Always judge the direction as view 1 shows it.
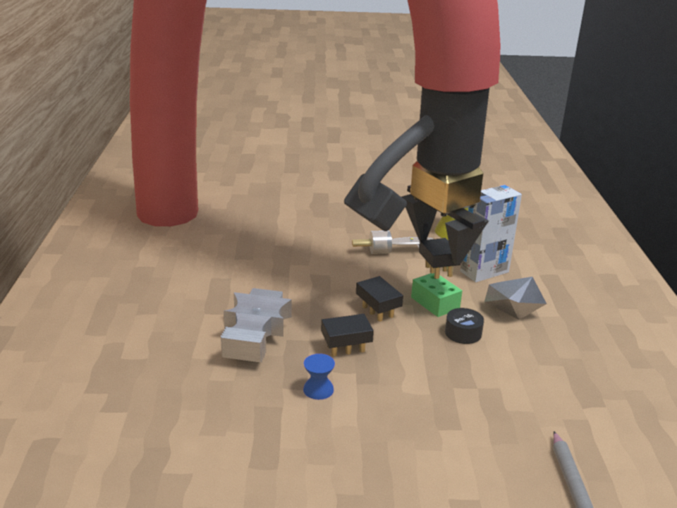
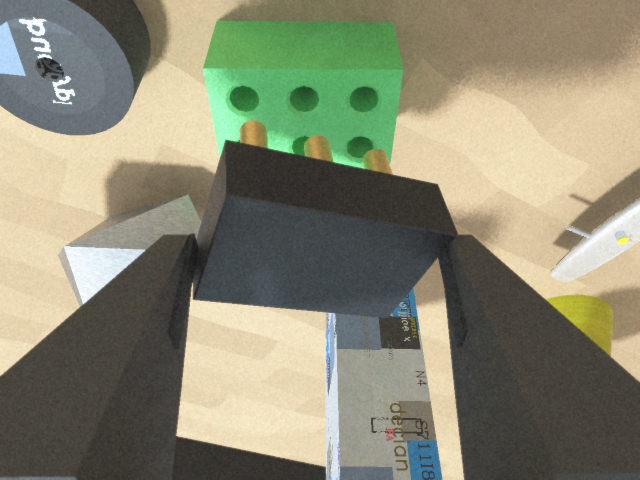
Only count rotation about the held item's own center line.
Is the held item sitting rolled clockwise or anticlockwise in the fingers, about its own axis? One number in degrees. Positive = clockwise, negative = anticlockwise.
21

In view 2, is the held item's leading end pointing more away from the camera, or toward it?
away
